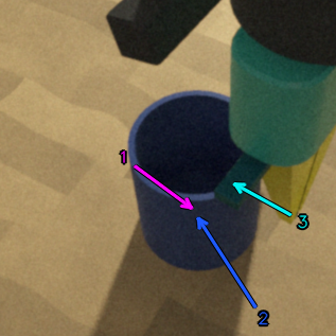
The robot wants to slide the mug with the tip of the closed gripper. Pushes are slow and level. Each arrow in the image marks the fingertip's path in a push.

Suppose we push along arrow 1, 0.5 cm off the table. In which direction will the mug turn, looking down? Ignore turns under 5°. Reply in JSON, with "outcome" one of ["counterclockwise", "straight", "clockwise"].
{"outcome": "counterclockwise"}
